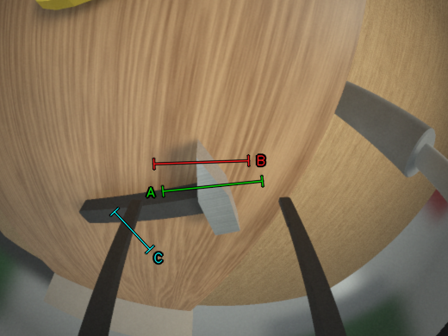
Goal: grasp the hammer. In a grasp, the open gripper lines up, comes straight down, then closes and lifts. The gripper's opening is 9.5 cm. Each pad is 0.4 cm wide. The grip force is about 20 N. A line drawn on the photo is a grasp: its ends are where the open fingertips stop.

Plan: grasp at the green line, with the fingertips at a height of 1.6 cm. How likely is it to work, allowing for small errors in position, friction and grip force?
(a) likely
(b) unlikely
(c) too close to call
a
